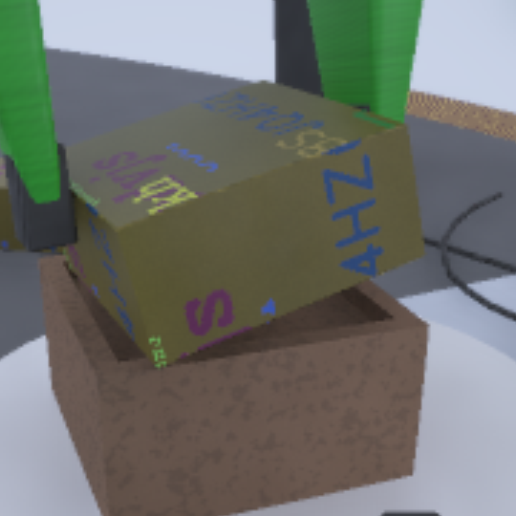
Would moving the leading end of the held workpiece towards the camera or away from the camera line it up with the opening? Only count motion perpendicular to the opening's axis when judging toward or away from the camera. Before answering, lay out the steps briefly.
Lower end at (233, 261), opening at (215, 286)
Gap along the axis ≈ 8.9 mm
Pushed straight in, it lands at (233, 304)
Its miss has a component of 18.5 px towards the camera
Scale that way ≈ 1.95 px/mm
Offset = 18.5 / 1.95 = 9.5 mm
Answer: Away

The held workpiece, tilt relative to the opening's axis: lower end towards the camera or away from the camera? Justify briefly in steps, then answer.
If it were straight, the held workpiece would be seen about 70° from end-on
It's seen about 65° from end-on
Its top leans 70 - 65 = 5° towards the camera, so its lower end points away from the camera
Answer: Away

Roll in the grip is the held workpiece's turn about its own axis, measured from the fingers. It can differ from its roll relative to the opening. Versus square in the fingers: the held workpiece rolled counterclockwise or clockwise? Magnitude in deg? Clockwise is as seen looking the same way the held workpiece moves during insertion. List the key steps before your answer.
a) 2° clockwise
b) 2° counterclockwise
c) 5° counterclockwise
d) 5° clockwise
Across its lower end, its midline runs from (107, 311) to (348, 216)
Square in the fingers, that would run from (104, 307) to (354, 219)
So it's rolled about 5° counterclockwise
Answer: c

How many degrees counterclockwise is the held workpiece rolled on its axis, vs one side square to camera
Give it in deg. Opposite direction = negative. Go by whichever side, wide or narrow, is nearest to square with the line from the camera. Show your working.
Across its lower end, its midline runs from (107, 311) to (348, 216)
Square to the camera, that would run from (100, 292) to (366, 231)
So it's rolled about 20° counterclockwise
Answer: +20

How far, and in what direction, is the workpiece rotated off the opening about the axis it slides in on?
5 degrees counterclockwise

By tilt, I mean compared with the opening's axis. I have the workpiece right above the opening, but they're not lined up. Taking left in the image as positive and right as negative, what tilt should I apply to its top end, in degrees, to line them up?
-12°

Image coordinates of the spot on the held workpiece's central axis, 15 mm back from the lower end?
(215, 187)

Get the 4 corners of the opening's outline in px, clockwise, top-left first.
(62, 261), (285, 232), (395, 318), (118, 362)

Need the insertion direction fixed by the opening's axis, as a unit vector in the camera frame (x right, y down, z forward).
[0.04, 0.87, 0.49]

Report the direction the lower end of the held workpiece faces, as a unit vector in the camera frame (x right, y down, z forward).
[0.24, 0.81, 0.54]

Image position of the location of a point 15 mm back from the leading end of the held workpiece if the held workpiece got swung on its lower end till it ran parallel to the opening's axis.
(232, 183)
